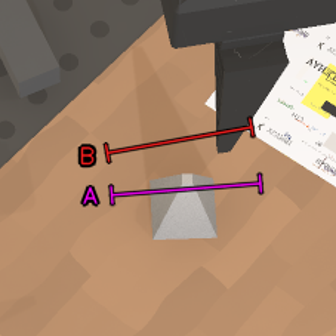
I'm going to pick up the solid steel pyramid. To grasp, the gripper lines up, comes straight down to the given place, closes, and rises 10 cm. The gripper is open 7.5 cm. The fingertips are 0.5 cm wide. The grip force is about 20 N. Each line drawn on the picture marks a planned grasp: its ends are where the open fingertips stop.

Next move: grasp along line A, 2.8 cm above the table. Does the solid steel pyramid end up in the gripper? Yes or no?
Yes
